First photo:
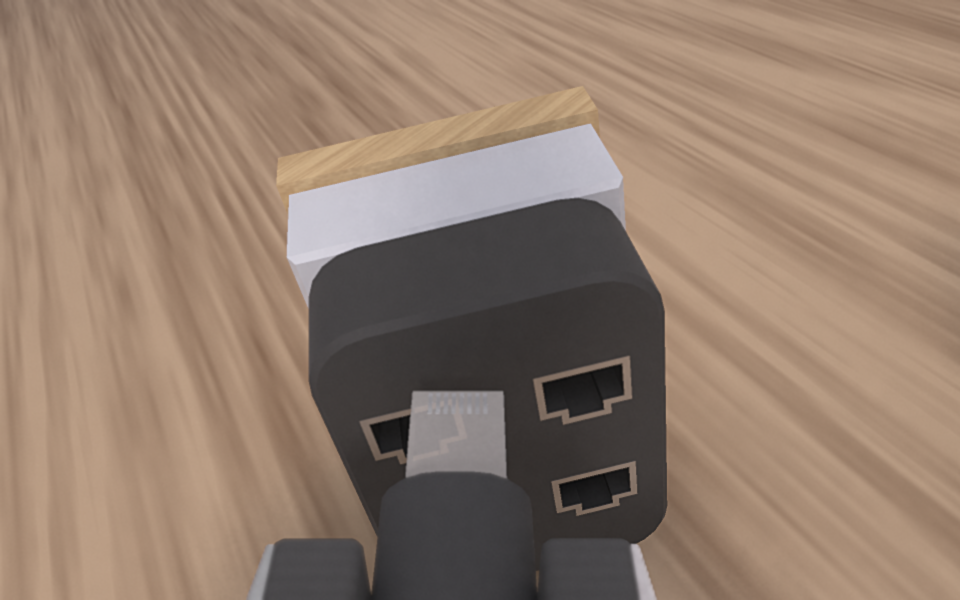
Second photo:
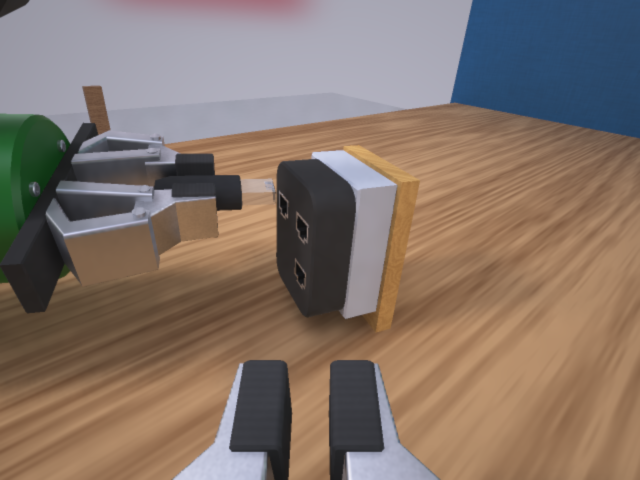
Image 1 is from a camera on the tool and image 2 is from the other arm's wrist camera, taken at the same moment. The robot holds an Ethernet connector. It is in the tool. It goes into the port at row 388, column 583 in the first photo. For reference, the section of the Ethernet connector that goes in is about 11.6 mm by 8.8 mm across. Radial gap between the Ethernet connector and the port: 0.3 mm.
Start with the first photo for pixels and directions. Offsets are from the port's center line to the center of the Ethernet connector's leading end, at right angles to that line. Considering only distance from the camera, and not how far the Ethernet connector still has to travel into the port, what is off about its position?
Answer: It is too close to the camera
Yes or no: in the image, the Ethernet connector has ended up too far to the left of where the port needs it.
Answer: Yes
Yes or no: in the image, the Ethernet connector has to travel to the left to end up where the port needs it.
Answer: No
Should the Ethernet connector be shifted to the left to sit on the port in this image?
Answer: No
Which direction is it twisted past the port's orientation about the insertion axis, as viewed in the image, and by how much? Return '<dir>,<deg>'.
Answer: clockwise,10
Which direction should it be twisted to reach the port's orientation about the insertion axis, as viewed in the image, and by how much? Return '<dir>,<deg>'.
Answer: counterclockwise,10
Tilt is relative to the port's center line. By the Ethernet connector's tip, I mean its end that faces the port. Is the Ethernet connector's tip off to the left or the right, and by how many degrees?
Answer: The right, 9°
